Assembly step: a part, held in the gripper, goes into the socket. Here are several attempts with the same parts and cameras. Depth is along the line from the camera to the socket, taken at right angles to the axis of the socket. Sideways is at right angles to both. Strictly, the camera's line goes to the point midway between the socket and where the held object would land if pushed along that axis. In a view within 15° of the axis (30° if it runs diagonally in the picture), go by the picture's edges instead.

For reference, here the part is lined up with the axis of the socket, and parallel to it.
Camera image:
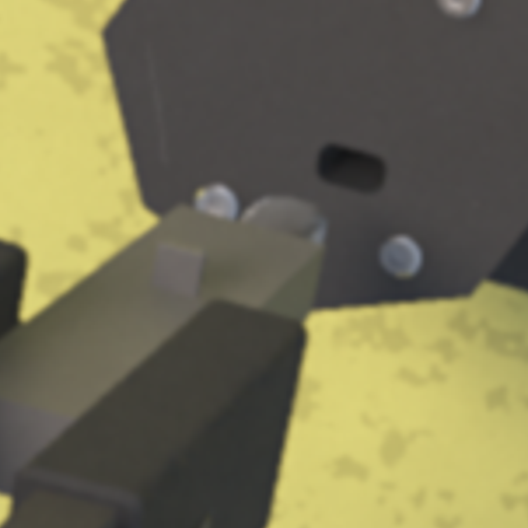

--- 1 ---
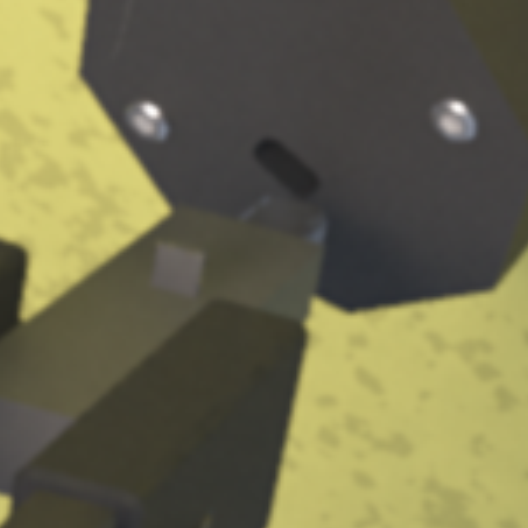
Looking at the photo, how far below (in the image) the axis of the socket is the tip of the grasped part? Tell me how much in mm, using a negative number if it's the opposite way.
+4.2
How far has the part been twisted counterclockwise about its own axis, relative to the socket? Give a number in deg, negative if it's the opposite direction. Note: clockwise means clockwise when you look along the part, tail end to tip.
+32.0
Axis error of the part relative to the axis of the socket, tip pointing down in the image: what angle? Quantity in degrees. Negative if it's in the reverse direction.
+2.4
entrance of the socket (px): (286, 168)

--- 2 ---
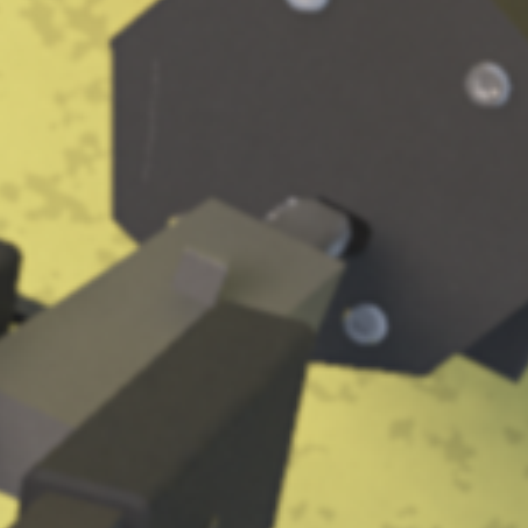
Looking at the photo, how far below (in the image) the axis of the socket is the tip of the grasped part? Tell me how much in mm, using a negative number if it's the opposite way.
-1.4
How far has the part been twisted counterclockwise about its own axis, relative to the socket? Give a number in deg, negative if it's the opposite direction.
+2.9
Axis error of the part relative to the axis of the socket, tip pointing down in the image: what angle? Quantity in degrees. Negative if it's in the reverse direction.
+2.6
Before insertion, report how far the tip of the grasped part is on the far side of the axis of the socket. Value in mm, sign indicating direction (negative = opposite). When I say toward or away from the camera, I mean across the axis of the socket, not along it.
-4.1
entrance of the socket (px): (335, 227)
